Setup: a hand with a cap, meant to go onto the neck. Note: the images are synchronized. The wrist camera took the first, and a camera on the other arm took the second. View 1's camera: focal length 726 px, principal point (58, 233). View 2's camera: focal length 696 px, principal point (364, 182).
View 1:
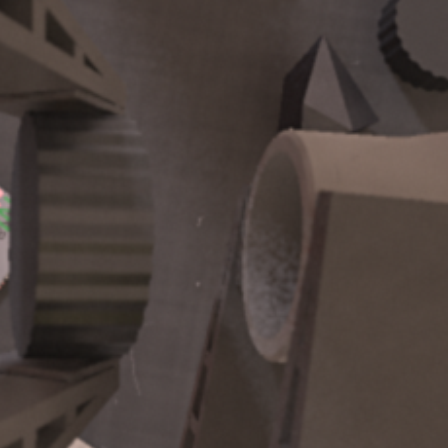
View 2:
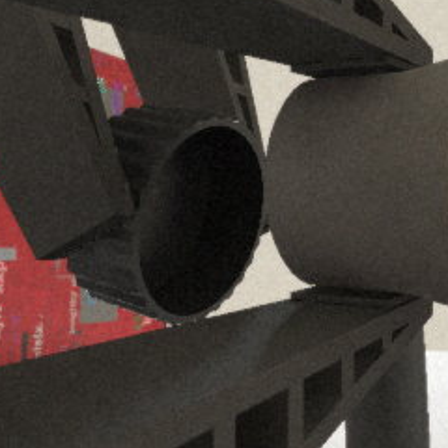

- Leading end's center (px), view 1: (117, 236)
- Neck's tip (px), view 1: (270, 244)
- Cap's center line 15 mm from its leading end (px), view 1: (29, 234)
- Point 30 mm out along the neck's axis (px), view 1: (81, 231)
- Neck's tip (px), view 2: (320, 182)
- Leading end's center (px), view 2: (208, 221)
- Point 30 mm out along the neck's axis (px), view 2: (185, 181)
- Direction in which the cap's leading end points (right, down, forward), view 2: [0.90, 0.19, -0.40]
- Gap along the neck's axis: 23.6 mm
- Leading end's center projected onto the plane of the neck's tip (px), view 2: (316, 224)
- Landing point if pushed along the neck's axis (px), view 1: (257, 246)

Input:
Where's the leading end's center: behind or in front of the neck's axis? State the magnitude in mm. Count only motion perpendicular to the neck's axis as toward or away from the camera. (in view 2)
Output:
In front, 0.8 mm

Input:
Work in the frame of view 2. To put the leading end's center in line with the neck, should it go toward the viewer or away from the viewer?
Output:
Away

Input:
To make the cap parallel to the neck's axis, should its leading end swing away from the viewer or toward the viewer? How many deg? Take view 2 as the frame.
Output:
Toward, 2 degrees
